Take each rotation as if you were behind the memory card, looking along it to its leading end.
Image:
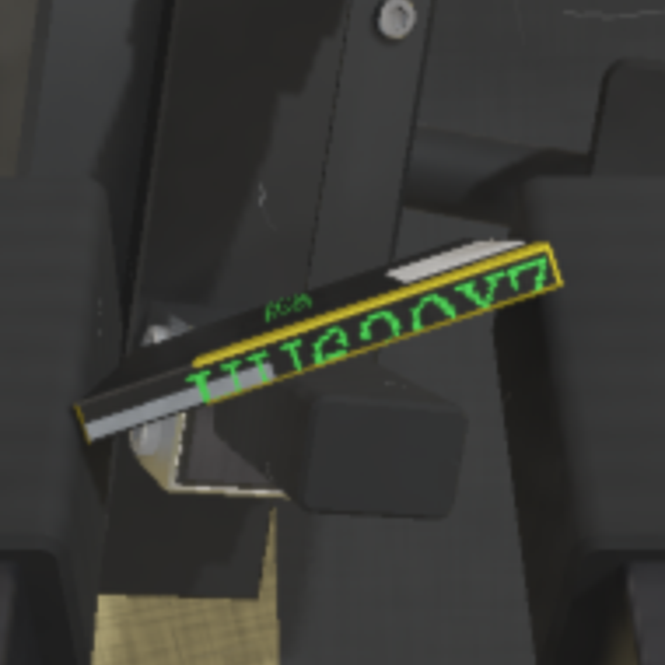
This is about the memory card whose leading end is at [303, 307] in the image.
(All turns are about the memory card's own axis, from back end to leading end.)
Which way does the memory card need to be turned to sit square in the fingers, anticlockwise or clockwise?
Clockwise
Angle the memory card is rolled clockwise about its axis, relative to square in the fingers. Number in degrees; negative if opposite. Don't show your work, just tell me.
-19
